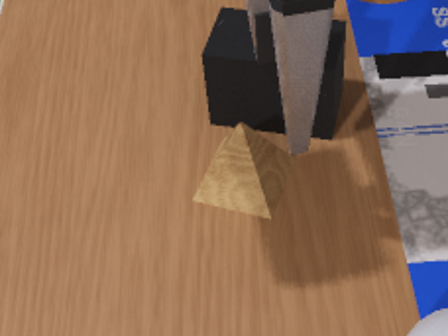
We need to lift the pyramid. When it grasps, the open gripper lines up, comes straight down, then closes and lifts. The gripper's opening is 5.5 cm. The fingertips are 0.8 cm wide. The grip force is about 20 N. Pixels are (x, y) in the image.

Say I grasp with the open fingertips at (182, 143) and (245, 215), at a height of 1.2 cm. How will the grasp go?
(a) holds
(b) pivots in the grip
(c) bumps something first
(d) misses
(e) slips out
e
